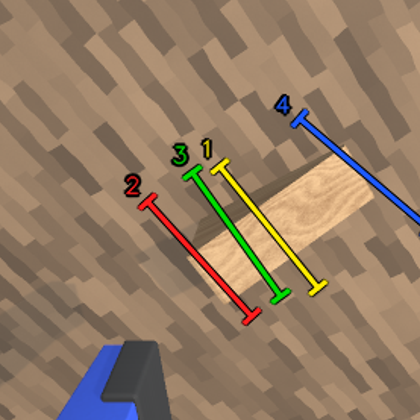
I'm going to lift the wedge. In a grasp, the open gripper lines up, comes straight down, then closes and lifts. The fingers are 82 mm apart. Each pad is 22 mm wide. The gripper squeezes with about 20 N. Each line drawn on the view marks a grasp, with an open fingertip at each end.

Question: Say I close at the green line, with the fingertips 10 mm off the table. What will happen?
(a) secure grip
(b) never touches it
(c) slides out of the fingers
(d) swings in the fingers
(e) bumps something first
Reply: a
